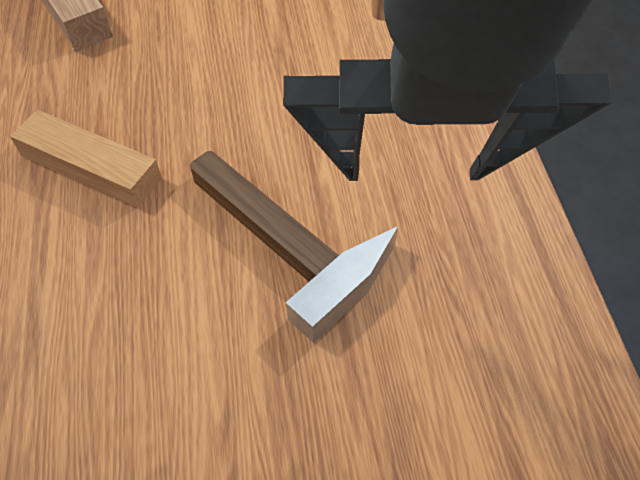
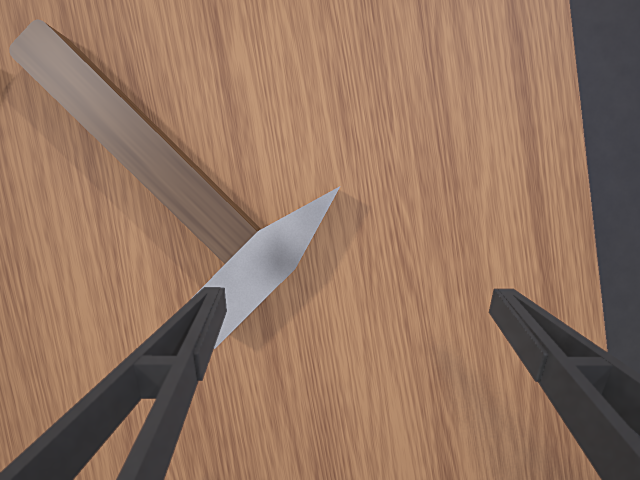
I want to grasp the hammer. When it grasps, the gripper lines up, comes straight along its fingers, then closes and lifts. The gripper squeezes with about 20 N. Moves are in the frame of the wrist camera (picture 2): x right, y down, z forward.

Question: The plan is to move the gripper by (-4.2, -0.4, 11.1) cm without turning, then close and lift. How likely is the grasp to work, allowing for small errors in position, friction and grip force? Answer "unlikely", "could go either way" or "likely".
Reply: could go either way

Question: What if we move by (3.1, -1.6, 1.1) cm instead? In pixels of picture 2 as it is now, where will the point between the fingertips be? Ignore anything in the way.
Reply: (469, 234)

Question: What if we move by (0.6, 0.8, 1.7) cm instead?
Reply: (374, 320)
